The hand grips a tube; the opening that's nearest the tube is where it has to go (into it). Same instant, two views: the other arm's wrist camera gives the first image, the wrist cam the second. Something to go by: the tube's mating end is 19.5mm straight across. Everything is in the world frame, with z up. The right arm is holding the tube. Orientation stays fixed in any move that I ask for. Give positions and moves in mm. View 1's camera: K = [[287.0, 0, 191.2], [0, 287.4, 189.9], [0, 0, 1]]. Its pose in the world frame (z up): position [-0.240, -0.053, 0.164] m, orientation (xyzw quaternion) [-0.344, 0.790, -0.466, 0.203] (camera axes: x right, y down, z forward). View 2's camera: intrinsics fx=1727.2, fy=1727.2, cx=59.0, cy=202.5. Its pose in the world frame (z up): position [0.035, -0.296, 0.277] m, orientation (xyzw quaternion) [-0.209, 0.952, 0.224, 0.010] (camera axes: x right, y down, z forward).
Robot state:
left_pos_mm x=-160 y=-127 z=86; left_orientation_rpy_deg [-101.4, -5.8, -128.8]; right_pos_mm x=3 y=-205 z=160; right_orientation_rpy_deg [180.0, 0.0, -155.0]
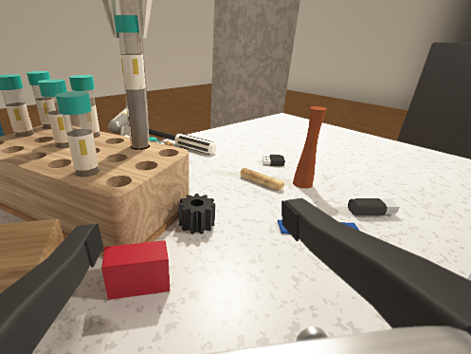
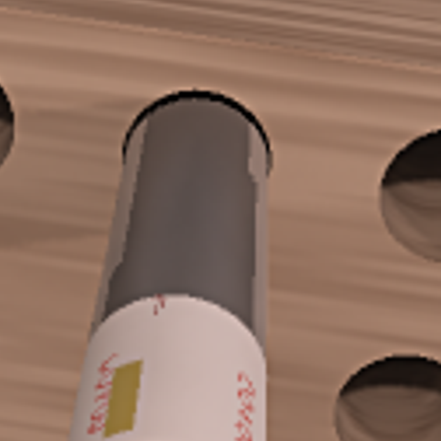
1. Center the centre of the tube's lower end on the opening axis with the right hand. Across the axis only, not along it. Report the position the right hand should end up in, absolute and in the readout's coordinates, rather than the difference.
x=3 y=-205 z=160
